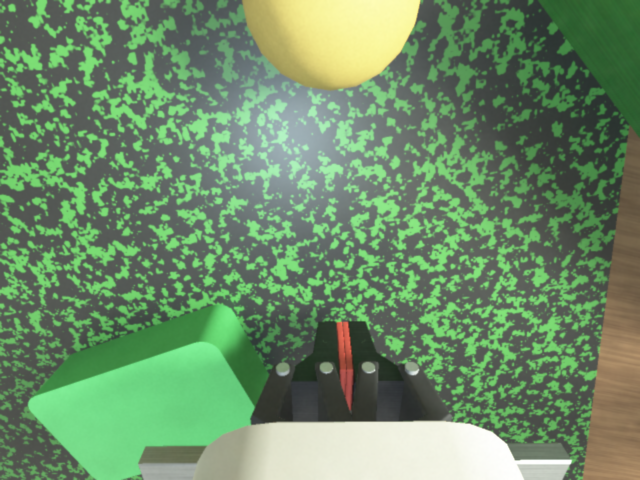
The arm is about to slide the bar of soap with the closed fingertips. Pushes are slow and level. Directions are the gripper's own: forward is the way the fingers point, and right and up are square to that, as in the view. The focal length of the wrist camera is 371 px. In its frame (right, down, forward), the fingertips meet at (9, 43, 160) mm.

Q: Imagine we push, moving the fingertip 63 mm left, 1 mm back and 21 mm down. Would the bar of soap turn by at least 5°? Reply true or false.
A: false

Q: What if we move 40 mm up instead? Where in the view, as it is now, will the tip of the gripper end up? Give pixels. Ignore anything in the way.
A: (344, 260)

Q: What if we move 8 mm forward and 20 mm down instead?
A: (339, 361)
